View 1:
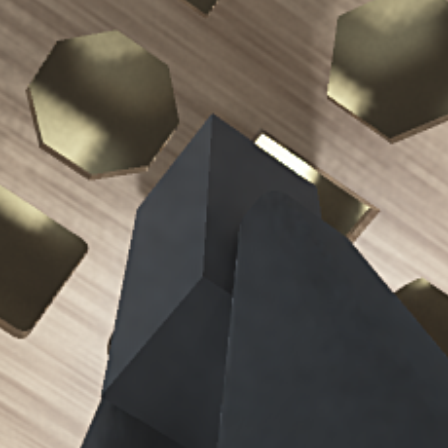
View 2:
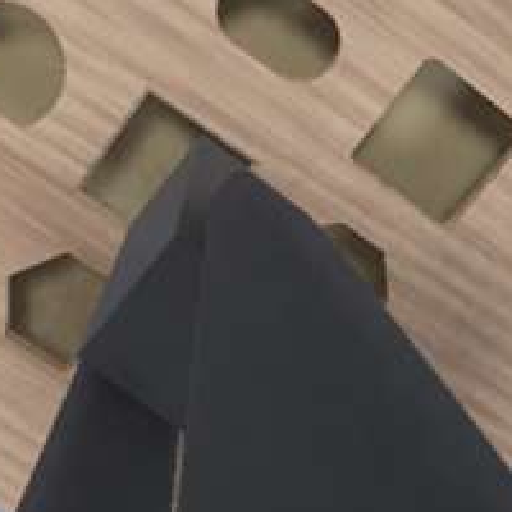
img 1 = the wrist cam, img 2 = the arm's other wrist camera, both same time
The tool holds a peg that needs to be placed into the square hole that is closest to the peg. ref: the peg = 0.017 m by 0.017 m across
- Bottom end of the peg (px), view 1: [225, 197]
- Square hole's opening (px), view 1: [276, 225]
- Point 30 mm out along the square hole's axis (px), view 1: [278, 326]
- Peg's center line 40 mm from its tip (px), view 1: [221, 365]
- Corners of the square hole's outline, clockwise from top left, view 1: [262, 135], [372, 211], [290, 309], [183, 238]
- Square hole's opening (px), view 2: [165, 178]
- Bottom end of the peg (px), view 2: [213, 215]
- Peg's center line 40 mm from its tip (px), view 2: [193, 333]
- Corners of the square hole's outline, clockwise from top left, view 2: [148, 92], [255, 165], [181, 260], [77, 192]
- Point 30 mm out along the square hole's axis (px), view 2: [148, 269]
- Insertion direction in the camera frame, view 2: [0.10, -0.39, 0.91]
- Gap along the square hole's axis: 2 mm
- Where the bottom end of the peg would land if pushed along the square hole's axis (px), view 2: [213, 210]
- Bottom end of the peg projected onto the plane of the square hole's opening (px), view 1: [226, 192]
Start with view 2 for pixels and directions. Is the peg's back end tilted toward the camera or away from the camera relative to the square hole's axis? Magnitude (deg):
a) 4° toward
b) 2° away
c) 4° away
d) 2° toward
a
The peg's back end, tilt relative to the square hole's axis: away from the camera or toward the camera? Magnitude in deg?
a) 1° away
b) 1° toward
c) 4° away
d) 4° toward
d
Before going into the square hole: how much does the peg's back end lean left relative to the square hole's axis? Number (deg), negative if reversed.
2
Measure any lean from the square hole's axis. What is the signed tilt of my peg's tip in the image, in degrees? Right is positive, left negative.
2°
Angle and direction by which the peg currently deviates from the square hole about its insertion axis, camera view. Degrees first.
2° clockwise
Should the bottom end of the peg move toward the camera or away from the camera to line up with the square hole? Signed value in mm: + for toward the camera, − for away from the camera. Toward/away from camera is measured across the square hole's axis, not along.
4
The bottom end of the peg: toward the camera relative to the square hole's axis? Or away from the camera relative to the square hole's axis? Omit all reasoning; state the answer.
Away
